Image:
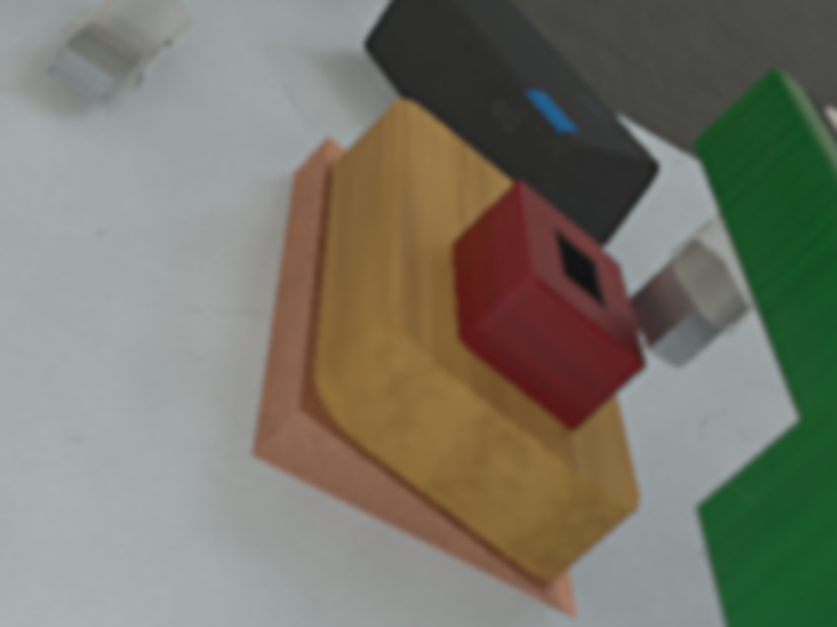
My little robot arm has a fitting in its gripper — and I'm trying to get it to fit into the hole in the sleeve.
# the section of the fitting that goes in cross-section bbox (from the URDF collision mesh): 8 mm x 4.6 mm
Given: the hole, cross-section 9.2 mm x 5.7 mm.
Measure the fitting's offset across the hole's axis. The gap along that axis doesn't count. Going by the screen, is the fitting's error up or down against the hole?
The error is down on the screen.
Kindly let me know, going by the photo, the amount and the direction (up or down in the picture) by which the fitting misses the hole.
Down, 9.9 mm
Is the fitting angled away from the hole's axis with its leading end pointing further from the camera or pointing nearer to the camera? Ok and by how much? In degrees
0.0°
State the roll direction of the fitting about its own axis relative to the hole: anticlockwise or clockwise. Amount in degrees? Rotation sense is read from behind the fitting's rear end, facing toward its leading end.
Anticlockwise, 10.0°
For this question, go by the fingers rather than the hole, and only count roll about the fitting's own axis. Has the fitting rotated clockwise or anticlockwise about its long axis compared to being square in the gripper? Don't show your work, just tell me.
Anticlockwise
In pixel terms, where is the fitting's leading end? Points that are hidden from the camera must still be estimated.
(651, 335)
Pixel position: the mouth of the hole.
(580, 267)
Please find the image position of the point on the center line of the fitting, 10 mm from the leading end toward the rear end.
(720, 273)
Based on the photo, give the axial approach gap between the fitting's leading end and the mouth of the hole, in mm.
1.1 mm
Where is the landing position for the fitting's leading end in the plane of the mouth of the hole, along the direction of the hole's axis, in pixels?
(643, 342)
